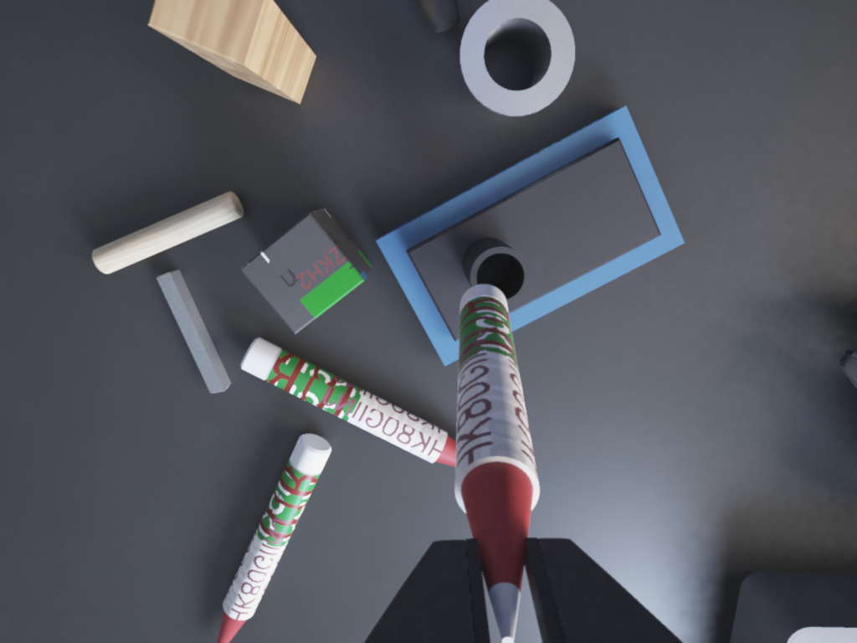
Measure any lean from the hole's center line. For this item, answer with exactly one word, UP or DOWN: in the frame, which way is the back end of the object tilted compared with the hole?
DOWN
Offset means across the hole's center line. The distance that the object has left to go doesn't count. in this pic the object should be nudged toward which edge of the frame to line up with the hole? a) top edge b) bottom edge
a
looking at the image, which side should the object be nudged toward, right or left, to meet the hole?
right
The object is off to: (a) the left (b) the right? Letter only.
a
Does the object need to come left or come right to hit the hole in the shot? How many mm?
Right, 6.7 mm
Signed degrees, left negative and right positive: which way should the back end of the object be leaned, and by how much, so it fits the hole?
+5°
